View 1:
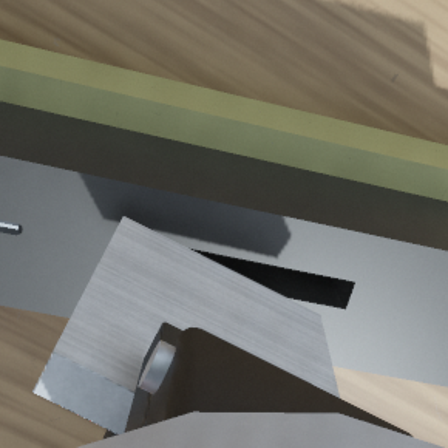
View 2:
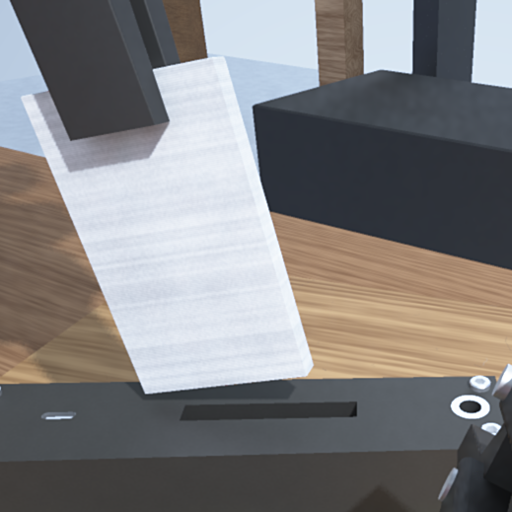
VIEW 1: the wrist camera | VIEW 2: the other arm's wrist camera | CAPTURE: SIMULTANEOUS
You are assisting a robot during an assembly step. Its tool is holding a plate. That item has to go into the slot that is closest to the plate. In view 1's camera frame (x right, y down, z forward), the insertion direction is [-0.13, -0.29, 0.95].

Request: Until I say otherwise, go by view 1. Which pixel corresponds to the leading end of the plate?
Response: (215, 278)
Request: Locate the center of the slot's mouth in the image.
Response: (252, 276)
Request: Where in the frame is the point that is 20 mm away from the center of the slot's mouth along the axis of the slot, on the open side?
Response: (268, 324)
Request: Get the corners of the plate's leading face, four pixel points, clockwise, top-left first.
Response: (123, 215), (320, 314), (306, 340), (110, 241)
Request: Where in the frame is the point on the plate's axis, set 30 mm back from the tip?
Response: (210, 328)
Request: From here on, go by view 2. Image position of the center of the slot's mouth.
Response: (270, 410)
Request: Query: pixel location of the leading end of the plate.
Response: (229, 380)
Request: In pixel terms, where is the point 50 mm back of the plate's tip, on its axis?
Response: (163, 194)
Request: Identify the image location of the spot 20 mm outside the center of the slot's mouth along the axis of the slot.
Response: (263, 349)
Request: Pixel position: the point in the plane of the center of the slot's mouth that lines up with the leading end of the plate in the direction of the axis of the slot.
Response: (233, 406)
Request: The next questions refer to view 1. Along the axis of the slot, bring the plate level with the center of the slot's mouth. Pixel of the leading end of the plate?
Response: (210, 258)
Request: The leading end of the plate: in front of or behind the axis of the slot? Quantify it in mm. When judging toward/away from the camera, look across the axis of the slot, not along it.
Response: in front, 7.3 mm
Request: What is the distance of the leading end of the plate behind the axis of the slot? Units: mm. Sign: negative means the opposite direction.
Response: -7.3
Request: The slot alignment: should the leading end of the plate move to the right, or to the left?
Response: right
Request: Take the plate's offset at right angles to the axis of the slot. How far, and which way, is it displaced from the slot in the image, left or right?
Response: 7.7 mm left
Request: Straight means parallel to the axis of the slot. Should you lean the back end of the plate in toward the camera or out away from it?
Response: away
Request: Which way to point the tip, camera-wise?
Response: Toward the camera.
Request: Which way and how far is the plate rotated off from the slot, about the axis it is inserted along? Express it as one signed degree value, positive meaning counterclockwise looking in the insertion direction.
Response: -11°
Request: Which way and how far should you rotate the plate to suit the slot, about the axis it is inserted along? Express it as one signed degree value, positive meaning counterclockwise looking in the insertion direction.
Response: +11°
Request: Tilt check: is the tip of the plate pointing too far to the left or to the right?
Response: right
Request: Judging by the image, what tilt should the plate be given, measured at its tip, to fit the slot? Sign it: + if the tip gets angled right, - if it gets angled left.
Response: -5°
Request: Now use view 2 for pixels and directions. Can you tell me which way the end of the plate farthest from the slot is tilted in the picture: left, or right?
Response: Left
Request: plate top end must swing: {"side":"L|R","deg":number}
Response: {"side":"R","deg":9}
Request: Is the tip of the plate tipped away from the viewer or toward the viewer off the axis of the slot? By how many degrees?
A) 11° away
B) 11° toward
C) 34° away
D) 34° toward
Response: B
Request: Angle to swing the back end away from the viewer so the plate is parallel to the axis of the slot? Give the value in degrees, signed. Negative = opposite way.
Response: -11
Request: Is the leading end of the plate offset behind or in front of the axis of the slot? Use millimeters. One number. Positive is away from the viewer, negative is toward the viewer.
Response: 4.4
